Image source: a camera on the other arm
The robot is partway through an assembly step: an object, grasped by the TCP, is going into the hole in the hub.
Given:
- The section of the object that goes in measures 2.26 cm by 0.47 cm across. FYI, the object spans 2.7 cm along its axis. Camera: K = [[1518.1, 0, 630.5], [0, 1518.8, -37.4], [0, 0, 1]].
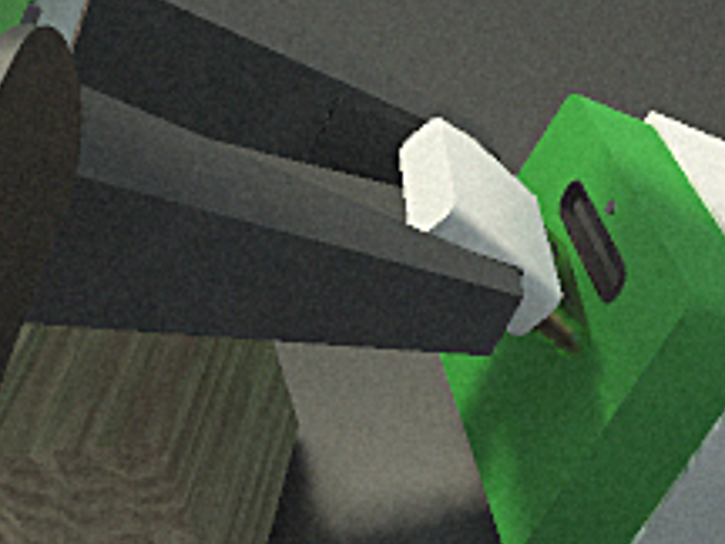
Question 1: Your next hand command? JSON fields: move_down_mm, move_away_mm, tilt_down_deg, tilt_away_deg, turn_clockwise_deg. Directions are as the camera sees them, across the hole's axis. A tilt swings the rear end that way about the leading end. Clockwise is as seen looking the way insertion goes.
{"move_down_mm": -8.3, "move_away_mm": 1.7, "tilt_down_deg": 19, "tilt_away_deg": 3, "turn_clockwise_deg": -3}
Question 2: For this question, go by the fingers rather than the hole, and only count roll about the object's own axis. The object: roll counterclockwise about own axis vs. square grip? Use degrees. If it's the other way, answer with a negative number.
0
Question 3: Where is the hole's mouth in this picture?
[591, 239]
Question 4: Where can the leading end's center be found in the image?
[565, 298]
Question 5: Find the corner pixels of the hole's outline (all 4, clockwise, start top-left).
[575, 177], [628, 276], [607, 306], [557, 205]
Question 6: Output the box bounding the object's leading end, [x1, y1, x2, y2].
[538, 238, 594, 365]
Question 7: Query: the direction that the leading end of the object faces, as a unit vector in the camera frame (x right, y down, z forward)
[0.61, 0.66, 0.44]
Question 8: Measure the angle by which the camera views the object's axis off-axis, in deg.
57 degrees
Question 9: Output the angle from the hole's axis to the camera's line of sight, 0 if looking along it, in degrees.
58 degrees
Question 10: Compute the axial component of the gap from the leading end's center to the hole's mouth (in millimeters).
1.9 mm
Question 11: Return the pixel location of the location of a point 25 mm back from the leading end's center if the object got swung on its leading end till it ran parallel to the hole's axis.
[399, 244]
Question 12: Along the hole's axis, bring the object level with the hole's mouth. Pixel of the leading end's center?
[577, 302]
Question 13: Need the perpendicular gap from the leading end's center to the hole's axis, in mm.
8.5 mm
